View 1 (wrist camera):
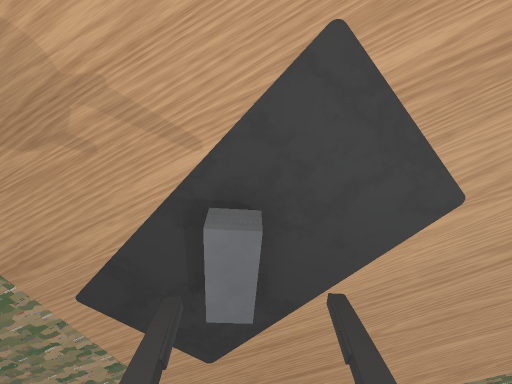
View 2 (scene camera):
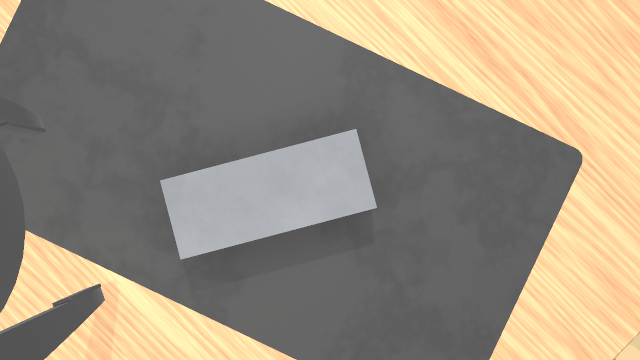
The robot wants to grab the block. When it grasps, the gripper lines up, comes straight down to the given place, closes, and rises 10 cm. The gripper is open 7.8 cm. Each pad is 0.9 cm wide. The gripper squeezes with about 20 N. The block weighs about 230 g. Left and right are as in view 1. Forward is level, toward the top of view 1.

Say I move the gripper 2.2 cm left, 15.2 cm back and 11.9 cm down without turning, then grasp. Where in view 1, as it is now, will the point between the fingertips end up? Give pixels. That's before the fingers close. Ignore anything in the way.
(236, 299)

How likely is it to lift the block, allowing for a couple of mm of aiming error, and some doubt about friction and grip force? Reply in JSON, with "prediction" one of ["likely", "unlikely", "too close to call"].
{"prediction": "likely"}

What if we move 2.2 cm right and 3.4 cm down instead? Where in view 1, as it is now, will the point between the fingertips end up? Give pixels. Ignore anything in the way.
(287, 254)

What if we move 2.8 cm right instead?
(307, 298)

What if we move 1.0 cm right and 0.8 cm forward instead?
(274, 288)

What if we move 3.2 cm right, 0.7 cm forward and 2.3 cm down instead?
(307, 259)

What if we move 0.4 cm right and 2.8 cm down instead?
(261, 261)

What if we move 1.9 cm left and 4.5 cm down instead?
(226, 244)

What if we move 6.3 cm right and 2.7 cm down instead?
(352, 262)
